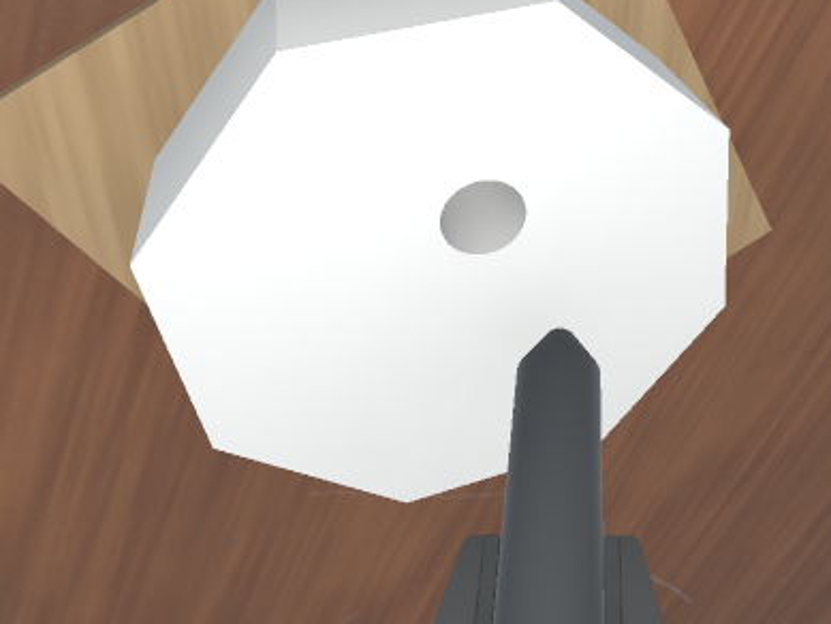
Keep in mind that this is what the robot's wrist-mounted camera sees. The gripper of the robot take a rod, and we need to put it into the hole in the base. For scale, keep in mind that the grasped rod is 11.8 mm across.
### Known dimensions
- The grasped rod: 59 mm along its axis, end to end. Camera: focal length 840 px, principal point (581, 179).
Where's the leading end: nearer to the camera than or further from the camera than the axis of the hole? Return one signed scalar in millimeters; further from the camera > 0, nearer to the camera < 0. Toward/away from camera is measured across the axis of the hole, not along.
+21.8
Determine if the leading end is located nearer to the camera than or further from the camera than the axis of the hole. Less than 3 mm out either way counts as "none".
further
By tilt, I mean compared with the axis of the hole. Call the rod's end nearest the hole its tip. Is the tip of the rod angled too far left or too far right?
Too far right
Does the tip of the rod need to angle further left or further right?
Further left
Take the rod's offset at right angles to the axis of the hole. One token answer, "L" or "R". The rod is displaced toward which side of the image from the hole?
R
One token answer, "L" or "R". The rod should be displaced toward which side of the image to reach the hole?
L
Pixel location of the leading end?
(560, 338)
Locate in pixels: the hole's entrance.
(483, 218)
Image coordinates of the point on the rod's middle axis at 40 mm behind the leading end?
(549, 603)
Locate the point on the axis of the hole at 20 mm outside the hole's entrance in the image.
(518, 308)
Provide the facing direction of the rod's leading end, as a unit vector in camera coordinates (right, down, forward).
[0.01, -0.56, 0.83]
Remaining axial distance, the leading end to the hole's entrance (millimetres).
4.9 mm
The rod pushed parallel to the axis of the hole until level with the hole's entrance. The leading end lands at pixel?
(550, 317)
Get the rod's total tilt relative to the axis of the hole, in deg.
18°
